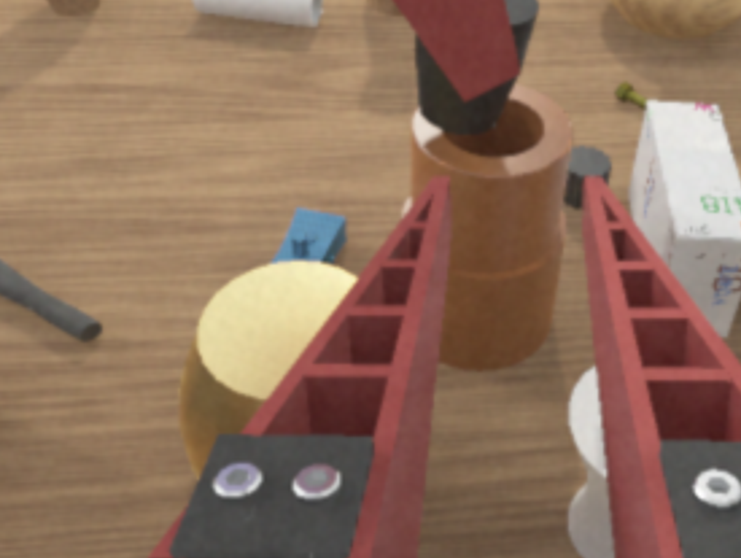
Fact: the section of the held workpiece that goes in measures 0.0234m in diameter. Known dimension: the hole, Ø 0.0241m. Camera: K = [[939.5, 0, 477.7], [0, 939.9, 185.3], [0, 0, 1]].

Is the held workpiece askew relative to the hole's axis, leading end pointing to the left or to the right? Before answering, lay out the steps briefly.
Leading end at (458, 112)
10 mm back along its center line: (465, 73)
If it were straight, that would be at (460, 74)
The difference has a component of 4.9 px to the right
At about 4.64 px/mm, that's 4.9 / 4.64 = 1.1 mm
Its upper end leans asin(1.1 / 10) = 6° that way, so its leading end points to the left
=> Left
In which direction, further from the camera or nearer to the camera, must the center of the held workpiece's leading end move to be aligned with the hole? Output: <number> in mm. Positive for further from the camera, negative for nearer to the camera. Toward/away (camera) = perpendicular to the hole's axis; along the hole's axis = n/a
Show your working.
Leading end at (458, 112), hole at (492, 124)
Gap along the axis ≈ 5.7 mm
Pushed straight in, it lands at (457, 132)
Its miss has a component of 10.0 px nearer to the camera
Scale that way ≈ 2.63 px/mm
Offset = 10.0 / 2.63 = 3.8 mm
=> 3.8
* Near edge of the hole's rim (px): (491, 157)
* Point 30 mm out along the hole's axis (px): (502, 9)
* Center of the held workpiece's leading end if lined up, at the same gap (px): (494, 104)
